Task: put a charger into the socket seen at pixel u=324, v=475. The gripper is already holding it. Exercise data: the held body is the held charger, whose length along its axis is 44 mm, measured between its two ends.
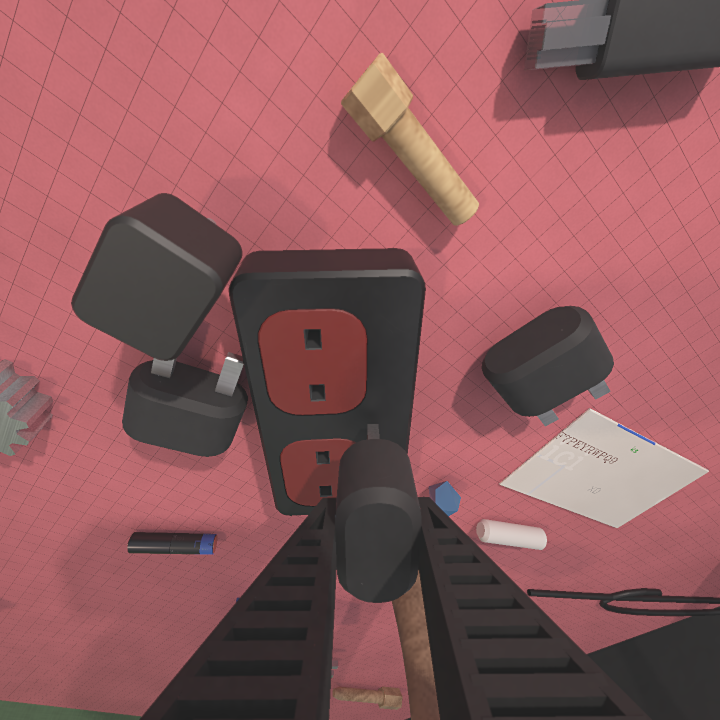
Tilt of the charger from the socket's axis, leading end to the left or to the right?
right
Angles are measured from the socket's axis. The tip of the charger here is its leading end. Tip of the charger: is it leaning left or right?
Right.
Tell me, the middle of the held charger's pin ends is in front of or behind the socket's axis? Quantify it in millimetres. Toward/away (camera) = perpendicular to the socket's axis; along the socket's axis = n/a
in front, 18.9 mm
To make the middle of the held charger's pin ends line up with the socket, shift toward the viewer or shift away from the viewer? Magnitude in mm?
away, 18.9 mm
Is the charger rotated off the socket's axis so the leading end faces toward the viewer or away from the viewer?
away
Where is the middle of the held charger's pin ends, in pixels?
(372, 456)
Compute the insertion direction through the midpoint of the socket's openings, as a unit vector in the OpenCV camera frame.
[-0.06, -0.57, 0.82]
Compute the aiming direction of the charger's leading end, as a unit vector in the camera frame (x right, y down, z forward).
[0.00, -0.36, 0.93]
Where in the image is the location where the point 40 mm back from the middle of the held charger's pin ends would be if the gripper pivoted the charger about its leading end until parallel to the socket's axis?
(384, 564)
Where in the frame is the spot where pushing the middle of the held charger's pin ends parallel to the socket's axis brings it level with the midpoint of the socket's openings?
(370, 441)
